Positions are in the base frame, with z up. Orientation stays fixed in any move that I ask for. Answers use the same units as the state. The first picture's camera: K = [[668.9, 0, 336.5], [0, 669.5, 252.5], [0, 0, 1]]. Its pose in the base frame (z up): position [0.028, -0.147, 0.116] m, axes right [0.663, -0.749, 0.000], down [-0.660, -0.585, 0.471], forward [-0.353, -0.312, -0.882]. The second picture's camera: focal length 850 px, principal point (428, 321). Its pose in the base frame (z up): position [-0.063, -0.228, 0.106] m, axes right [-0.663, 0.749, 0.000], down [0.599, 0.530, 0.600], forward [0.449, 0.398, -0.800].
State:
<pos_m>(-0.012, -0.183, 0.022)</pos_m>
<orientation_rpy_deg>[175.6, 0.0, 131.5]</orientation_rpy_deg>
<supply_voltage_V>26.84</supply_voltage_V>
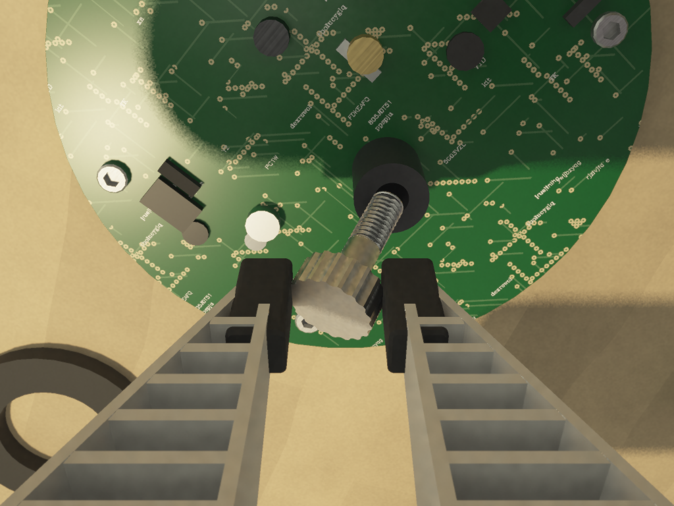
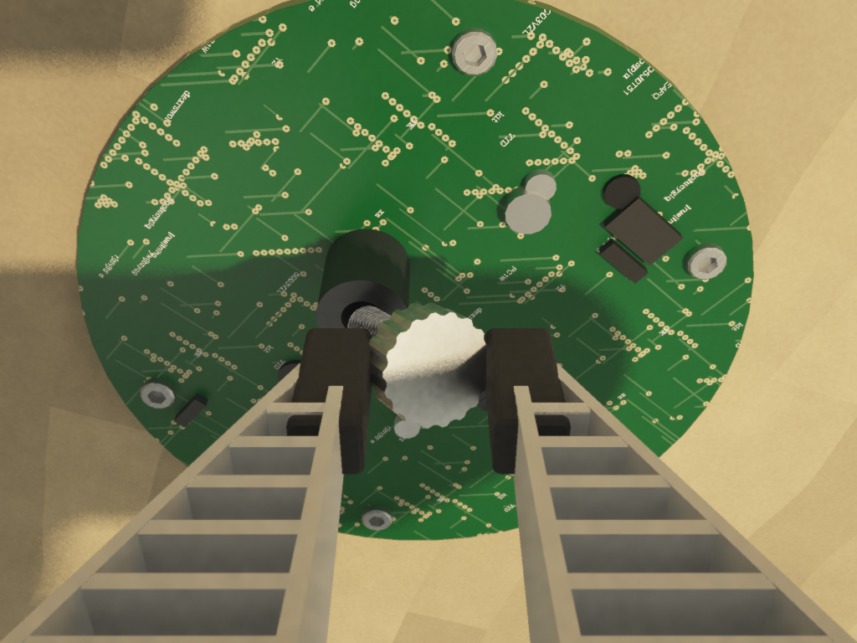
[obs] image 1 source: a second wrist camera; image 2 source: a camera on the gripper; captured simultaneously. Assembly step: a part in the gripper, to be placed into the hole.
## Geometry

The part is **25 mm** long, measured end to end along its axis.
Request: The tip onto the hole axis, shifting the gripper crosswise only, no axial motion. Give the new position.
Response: (-0.012, -0.183, 0.022)
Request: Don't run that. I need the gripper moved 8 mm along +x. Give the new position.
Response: (-0.004, -0.183, 0.022)
